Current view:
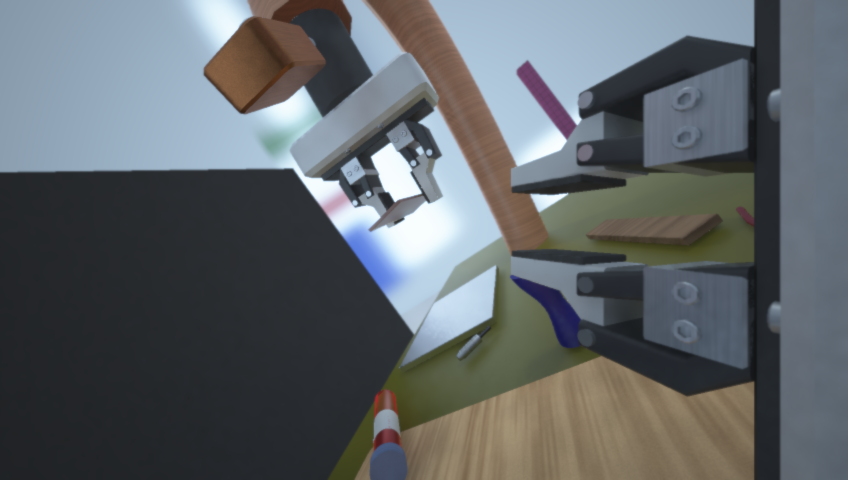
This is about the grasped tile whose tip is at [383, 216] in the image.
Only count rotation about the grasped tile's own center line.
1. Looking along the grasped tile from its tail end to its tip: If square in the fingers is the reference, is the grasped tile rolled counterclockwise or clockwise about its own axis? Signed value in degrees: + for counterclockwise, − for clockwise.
-11
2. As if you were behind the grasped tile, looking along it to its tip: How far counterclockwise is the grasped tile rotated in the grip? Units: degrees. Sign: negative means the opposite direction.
-11
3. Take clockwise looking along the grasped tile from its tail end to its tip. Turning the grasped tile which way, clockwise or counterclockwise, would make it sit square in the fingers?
counterclockwise
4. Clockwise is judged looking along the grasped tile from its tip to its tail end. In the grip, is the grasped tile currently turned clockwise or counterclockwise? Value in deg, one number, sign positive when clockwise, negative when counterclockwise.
-11
